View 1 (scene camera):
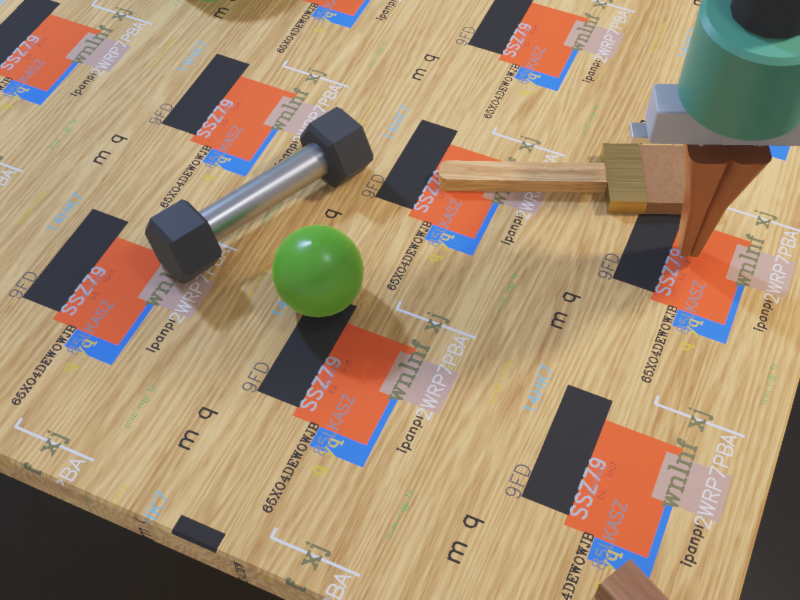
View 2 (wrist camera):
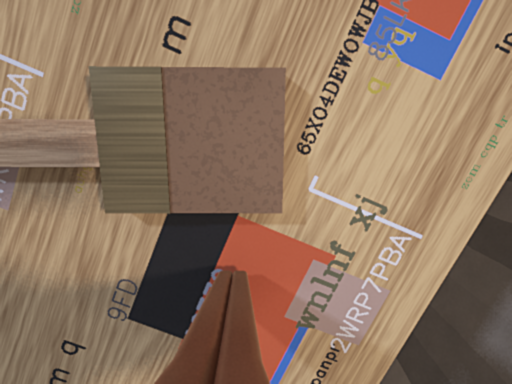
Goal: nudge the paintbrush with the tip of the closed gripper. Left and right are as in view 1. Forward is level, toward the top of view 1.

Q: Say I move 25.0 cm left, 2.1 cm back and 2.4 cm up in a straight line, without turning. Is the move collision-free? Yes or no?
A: No
